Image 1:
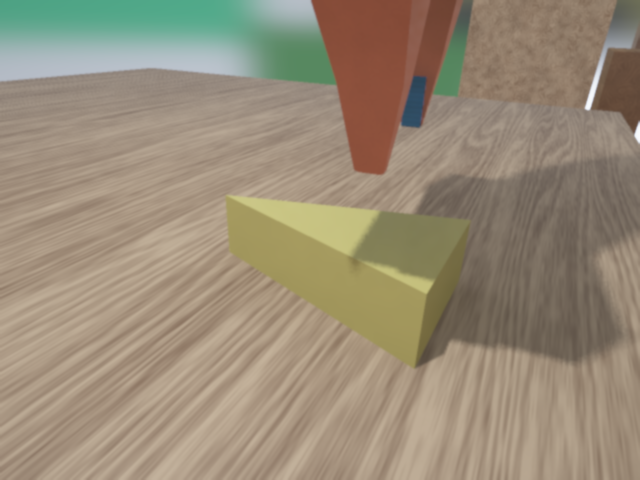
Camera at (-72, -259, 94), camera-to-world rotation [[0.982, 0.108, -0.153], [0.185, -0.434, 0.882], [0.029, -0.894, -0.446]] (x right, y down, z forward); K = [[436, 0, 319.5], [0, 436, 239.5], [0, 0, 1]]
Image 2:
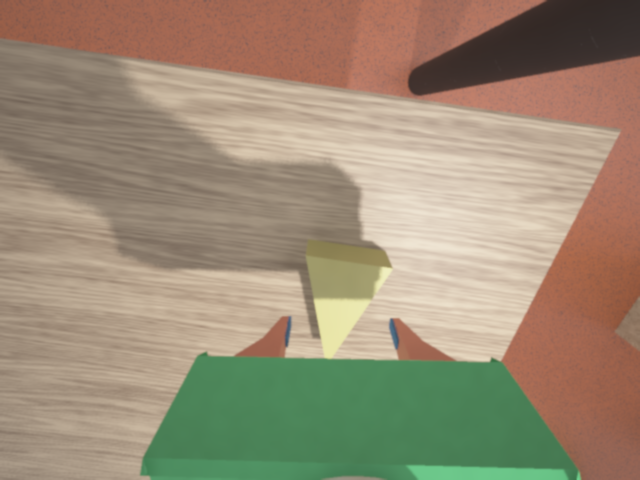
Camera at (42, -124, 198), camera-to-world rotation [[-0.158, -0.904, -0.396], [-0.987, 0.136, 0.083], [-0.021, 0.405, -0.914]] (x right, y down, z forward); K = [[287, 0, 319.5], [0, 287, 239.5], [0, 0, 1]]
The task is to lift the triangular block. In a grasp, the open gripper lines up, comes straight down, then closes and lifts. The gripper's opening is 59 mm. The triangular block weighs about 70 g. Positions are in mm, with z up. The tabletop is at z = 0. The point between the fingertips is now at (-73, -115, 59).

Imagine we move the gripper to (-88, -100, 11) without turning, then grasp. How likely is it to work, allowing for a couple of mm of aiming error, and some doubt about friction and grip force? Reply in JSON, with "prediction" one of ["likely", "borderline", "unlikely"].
{"prediction": "borderline"}

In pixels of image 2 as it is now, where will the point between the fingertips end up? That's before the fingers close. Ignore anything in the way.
(321, 298)

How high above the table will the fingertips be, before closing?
11 mm

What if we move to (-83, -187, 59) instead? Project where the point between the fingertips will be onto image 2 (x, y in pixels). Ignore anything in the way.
(462, 321)

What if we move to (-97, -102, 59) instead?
(325, 352)
